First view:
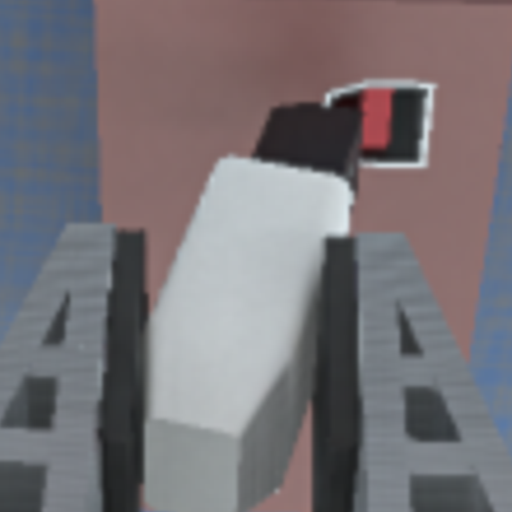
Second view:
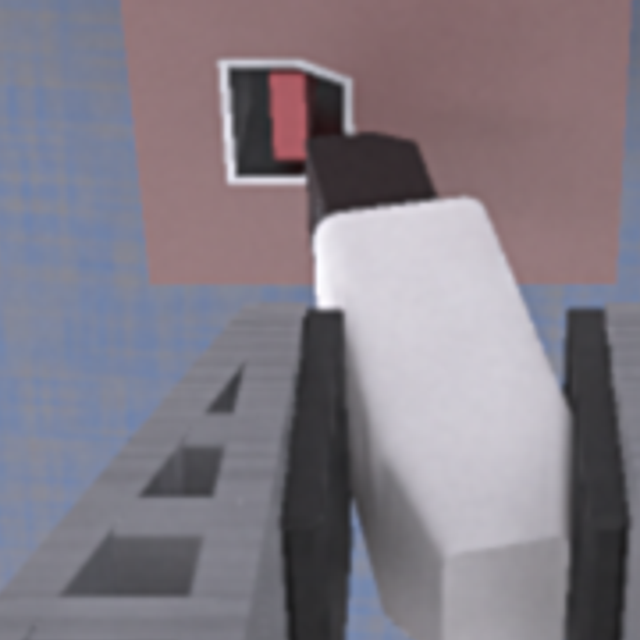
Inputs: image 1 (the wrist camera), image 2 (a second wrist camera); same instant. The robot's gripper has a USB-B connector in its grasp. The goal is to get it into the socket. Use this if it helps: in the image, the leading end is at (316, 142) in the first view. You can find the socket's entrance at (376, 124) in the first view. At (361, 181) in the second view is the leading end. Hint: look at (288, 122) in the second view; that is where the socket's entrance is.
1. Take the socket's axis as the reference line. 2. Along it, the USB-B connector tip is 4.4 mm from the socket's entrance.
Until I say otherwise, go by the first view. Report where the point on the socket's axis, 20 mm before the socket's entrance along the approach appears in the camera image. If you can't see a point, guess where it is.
(383, 307)

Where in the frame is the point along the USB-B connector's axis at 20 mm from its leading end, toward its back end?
(254, 304)

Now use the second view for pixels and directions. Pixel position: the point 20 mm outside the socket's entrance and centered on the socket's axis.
(261, 284)

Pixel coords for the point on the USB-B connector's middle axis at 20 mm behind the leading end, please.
(428, 380)

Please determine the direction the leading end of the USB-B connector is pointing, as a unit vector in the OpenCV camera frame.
[-0.23, -0.60, 0.77]

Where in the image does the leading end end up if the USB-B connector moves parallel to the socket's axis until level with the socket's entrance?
(364, 148)

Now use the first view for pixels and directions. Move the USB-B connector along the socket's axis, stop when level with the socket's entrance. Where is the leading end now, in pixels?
(315, 104)

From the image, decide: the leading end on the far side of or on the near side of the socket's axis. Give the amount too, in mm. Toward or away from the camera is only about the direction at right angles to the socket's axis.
2.3 mm to the near side

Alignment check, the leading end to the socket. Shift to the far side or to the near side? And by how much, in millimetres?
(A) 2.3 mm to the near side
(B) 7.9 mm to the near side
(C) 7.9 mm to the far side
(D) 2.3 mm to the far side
D

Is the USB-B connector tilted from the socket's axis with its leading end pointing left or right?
Right

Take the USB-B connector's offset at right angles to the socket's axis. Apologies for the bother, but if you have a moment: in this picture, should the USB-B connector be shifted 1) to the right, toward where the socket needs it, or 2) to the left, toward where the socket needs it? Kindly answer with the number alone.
1

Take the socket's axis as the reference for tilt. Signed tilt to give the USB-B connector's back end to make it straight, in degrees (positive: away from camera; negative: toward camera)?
+7°

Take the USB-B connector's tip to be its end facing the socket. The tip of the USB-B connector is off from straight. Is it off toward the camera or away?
away

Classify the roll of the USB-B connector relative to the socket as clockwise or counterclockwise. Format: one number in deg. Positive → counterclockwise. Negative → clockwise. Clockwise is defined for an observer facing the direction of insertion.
0

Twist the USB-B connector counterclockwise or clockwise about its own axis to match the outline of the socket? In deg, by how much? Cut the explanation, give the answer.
0 degrees

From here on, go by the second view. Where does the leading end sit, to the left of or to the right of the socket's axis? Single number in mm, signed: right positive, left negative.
+5.2

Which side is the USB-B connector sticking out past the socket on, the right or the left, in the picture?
right
